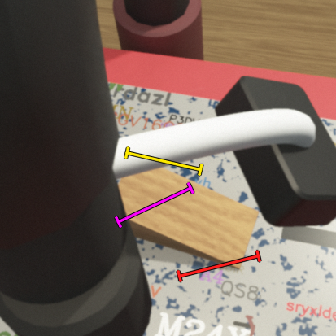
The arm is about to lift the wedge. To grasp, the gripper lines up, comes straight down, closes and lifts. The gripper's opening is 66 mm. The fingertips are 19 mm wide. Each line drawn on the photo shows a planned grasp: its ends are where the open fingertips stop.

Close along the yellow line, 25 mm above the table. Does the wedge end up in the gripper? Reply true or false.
false
